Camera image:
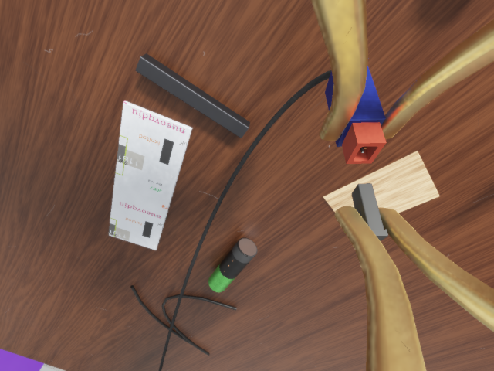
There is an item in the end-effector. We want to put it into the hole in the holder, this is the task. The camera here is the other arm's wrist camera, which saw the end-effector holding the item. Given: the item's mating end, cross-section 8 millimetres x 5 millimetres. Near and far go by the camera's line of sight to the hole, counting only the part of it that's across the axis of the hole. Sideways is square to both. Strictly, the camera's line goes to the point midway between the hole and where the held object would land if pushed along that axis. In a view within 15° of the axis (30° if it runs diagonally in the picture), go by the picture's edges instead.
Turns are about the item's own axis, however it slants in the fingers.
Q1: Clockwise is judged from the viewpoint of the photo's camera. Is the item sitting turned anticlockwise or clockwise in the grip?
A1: anticlockwise
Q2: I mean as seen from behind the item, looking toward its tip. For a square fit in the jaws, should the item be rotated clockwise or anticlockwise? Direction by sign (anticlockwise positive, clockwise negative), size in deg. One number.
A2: -10
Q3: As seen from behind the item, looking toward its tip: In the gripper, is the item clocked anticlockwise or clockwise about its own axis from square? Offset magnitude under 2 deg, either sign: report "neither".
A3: anticlockwise
